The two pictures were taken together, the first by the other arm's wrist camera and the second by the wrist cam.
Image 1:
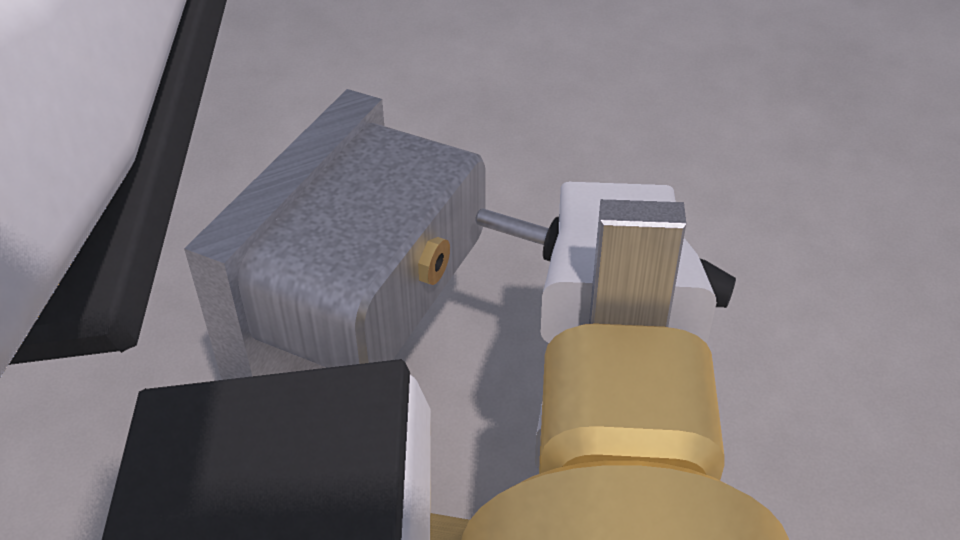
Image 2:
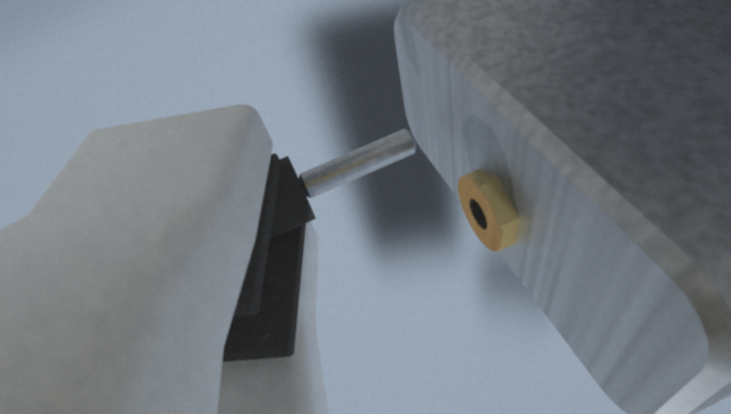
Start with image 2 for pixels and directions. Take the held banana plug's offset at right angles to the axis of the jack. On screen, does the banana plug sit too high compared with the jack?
Yes
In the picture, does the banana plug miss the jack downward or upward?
It misses upward in the picture.
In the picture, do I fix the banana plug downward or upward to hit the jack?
Fix it downward in the picture.
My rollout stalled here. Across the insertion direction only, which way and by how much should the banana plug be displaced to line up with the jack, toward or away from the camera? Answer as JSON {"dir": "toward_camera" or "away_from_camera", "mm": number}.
{"dir": "toward_camera", "mm": 11.2}
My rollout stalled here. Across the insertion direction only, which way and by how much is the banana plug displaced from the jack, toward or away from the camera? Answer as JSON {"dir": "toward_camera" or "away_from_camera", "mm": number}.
{"dir": "away_from_camera", "mm": 11.2}
